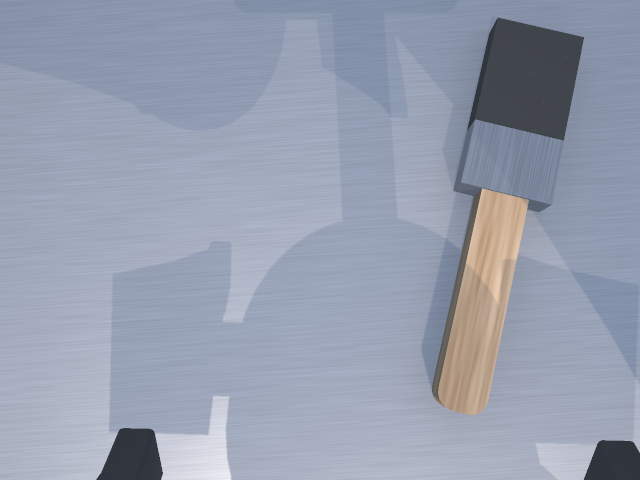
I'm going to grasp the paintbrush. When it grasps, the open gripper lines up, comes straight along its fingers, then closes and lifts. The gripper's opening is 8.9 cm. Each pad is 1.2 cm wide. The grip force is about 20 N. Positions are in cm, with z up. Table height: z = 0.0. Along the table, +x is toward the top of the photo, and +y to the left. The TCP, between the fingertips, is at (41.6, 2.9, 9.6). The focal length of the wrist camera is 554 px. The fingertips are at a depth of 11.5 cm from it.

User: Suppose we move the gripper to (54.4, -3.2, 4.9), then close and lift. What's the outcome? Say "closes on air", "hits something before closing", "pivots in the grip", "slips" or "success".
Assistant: closes on air

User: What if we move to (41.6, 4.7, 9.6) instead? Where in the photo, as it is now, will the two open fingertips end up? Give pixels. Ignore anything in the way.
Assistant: (73, 451) and (500, 462)

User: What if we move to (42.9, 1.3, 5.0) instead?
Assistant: (261, 373) and (566, 380)

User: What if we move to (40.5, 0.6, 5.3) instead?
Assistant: (283, 461) and (602, 469)

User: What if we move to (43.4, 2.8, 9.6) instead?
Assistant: (168, 361) and (585, 371)
